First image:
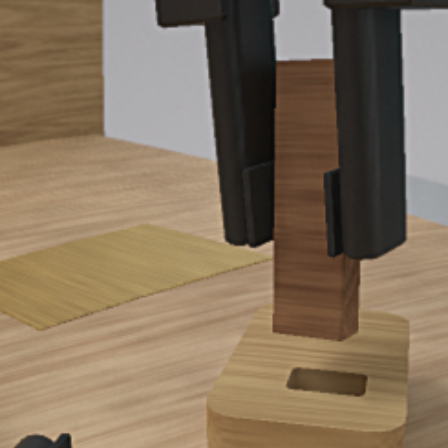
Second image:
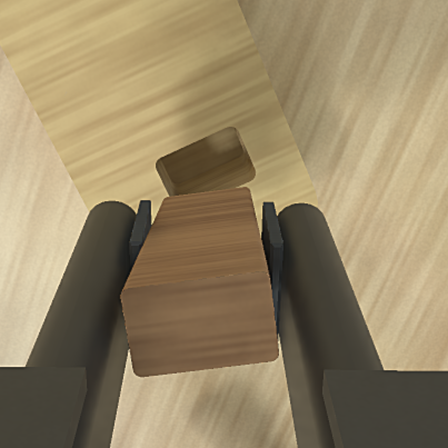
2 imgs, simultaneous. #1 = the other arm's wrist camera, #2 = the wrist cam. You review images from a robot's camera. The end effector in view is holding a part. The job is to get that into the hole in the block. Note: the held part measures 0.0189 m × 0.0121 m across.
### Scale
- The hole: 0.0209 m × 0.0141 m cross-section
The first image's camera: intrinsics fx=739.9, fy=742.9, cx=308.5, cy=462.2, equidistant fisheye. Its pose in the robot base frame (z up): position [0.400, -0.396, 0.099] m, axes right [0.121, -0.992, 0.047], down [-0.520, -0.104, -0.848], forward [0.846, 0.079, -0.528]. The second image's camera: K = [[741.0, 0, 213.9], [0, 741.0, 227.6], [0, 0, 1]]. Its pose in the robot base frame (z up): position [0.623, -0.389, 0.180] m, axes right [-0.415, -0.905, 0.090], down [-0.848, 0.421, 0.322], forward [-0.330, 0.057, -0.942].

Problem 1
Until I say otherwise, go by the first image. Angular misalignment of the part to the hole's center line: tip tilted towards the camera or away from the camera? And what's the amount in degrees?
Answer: Towards, 8.6 degrees
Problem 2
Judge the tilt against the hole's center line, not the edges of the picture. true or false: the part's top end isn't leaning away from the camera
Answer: false
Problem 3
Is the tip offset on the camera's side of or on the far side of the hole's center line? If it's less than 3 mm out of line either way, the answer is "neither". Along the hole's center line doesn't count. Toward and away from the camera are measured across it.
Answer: Camera's side
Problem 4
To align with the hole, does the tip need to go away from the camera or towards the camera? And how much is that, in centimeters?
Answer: Away, 0.57 cm
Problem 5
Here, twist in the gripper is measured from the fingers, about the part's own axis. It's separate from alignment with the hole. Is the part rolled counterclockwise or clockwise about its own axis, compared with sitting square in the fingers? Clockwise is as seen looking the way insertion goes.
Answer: Counterclockwise
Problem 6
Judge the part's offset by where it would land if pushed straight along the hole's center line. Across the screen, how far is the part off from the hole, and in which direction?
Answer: 3.8 mm to the left
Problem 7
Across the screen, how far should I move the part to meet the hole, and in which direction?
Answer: 3.8 mm to the right
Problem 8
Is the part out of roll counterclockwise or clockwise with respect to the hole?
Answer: Clockwise
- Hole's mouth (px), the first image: (327, 381)
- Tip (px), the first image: (315, 332)
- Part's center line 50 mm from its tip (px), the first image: (320, 130)
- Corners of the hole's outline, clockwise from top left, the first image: (292, 366), (368, 374), (364, 397), (284, 388)
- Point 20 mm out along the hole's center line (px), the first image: (332, 311)
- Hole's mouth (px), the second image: (206, 169)
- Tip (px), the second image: (209, 219)
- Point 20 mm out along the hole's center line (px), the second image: (213, 193)
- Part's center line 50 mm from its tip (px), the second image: (203, 286)
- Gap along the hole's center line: 1.62 cm
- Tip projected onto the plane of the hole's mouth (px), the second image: (203, 197)
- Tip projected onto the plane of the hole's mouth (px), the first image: (312, 389)
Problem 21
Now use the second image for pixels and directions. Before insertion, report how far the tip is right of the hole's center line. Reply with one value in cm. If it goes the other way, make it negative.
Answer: -0.24
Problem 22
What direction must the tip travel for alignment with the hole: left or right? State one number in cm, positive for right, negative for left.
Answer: 0.24
